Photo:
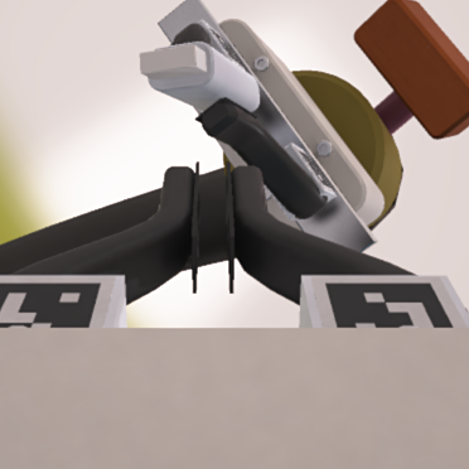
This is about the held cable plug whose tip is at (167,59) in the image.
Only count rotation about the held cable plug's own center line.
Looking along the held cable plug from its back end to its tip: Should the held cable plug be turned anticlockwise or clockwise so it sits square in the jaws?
clockwise

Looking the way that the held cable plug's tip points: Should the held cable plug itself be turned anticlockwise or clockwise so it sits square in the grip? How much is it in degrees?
clockwise, 32°
